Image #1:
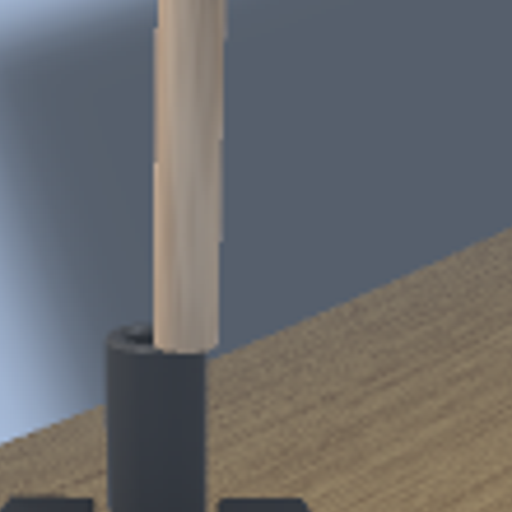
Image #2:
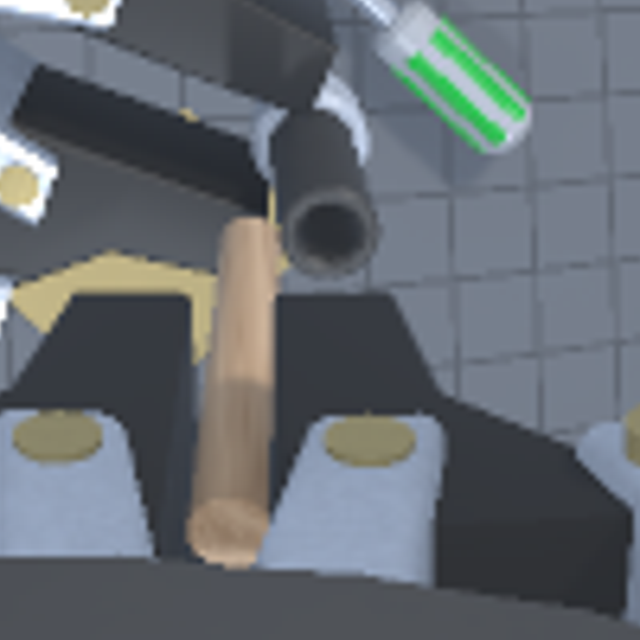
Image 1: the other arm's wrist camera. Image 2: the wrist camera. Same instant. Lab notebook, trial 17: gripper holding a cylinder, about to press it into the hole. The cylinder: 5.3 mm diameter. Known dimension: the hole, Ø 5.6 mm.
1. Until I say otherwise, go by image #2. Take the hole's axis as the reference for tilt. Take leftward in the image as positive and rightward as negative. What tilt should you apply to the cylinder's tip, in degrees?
3°
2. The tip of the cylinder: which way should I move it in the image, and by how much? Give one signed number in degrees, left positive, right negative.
3°
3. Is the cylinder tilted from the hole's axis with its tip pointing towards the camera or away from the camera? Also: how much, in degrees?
1° away
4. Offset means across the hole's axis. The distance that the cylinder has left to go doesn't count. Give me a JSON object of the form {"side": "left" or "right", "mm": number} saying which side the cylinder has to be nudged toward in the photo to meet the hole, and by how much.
{"side": "right", "mm": 7}
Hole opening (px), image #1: (155, 334)
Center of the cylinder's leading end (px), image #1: (185, 342)
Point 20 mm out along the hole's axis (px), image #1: (154, 109)
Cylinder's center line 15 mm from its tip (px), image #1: (188, 163)
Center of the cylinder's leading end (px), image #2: (250, 243)
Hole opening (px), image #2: (329, 235)
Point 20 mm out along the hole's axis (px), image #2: (350, 333)
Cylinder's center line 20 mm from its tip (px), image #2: (243, 344)
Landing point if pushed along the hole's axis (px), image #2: (249, 238)
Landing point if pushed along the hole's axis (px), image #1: (185, 355)
